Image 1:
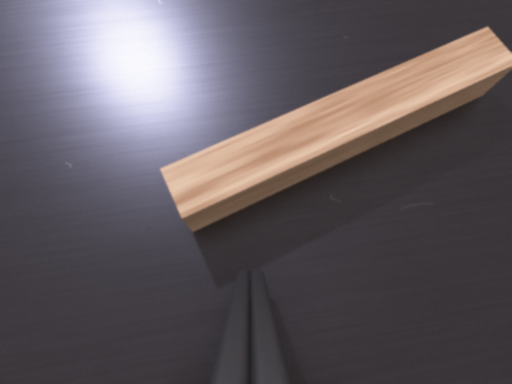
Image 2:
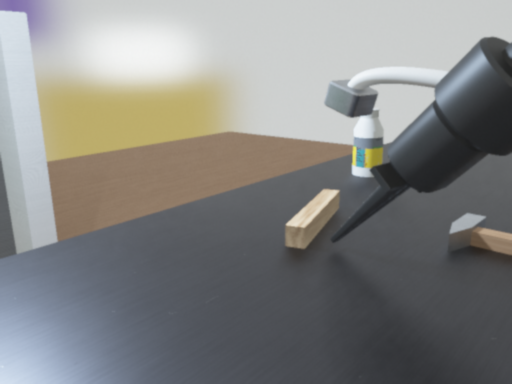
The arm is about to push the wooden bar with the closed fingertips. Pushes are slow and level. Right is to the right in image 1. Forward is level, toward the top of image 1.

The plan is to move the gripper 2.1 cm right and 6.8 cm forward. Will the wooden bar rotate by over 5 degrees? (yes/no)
yes
